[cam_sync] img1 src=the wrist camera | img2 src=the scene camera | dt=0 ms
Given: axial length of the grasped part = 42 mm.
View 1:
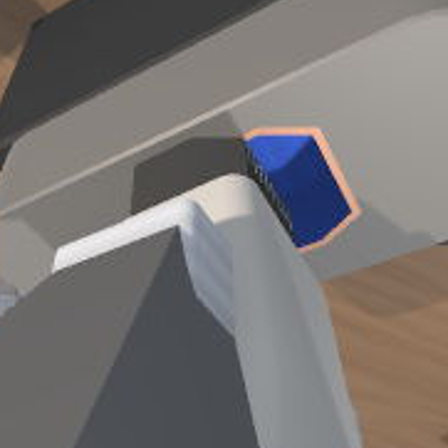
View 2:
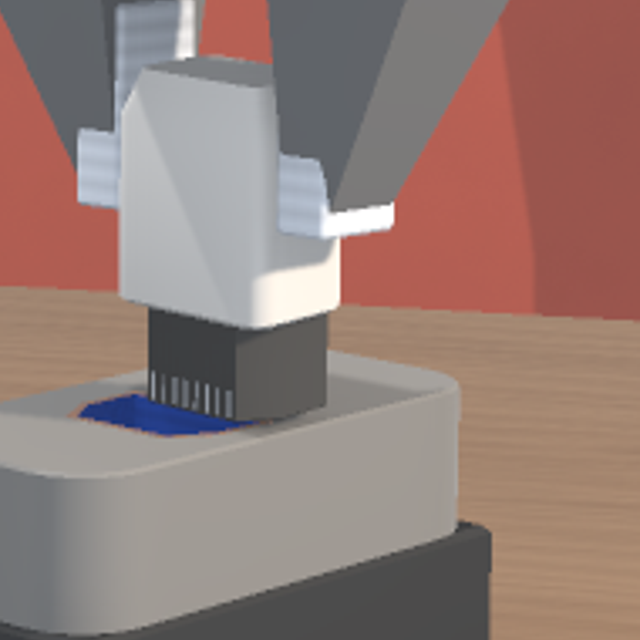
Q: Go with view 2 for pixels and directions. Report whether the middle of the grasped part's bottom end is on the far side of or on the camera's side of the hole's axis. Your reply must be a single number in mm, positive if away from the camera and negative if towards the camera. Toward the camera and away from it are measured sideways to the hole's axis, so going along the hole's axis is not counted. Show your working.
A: View 2: tip at (227, 401), hole at (159, 416)
View 1: tip at (220, 197), hole at (282, 195)
Let g be the gap along the axis, d the offset away from view 2's camera, and s the offset to the right in view 2
s ≈ 8.4 mm
In view 2 it looks 1.9 mm out along the axis: 0.97 g + 0.23 d = 1.9
In view 1 it looks -8.1 mm across the axis (right is positive): -0.53 d - 0.85 s = -8.1
Solving: g = 1.5 mm, d = 1.8 mm
Answer: 1.8
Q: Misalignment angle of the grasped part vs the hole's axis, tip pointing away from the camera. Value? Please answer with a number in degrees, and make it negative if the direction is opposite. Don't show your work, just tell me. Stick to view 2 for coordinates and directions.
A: 2
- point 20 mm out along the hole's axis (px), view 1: (300, 313)
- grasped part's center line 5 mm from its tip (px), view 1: (222, 222)
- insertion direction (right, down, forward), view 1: [0.02, -0.70, 0.71]
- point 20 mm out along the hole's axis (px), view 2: (162, 258)
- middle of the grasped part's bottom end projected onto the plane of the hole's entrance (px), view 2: (227, 414)
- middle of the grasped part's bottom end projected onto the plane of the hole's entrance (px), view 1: (220, 189)
